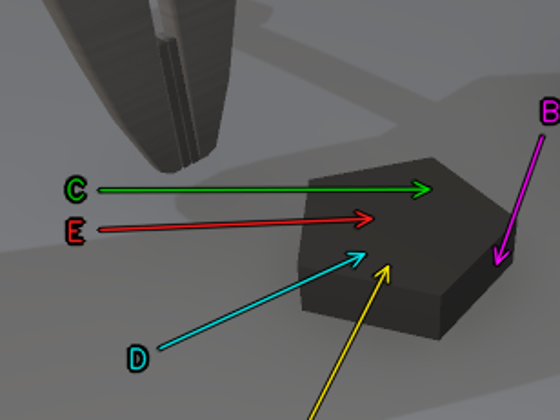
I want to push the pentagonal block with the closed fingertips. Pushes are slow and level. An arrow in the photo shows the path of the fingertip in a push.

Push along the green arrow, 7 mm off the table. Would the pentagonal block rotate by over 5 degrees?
Yes
